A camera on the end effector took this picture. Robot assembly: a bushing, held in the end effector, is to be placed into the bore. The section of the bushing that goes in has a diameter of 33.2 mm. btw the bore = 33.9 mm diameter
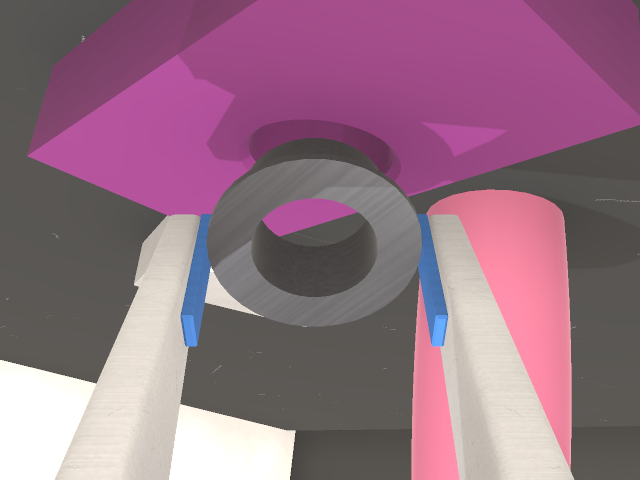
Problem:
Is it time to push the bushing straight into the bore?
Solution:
Not yet. Tilt the bushing's rear end 4° left and 30° away from the camera, pivoting on its leading end. Then slide it straight in.

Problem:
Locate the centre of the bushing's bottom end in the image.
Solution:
(314, 201)

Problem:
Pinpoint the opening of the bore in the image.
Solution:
(319, 163)

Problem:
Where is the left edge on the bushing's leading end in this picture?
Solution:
(241, 195)

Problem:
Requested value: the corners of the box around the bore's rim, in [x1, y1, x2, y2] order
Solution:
[247, 124, 392, 195]

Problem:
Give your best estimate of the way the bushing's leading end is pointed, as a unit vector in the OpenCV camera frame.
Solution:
[0.00, -0.62, 0.79]

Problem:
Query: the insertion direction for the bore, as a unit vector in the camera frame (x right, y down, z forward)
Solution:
[0.11, -0.92, 0.38]

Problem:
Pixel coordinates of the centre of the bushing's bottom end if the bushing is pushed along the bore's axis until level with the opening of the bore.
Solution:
(319, 163)

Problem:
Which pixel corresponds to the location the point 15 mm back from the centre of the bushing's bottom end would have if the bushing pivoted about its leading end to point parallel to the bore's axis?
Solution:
(306, 262)
